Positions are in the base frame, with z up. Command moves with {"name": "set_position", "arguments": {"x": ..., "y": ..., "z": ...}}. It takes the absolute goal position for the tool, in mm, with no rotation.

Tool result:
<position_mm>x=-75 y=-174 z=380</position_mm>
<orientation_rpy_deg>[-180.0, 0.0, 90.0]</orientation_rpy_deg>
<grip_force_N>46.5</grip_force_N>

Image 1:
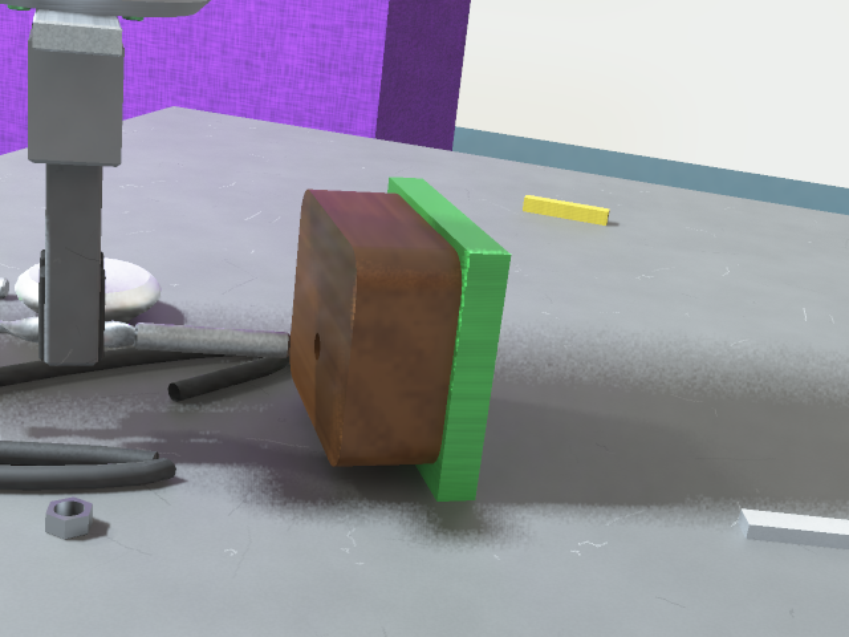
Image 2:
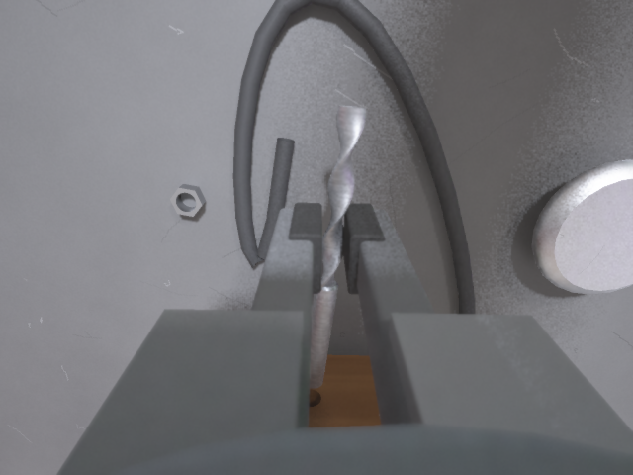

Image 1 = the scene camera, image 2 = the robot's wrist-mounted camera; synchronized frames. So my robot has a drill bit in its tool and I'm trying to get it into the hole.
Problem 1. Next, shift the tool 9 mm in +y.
{"name": "set_position", "arguments": {"x": -75, "y": -165, "z": 380}}
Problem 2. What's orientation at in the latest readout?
[-180.0, 0.0, 90.0]
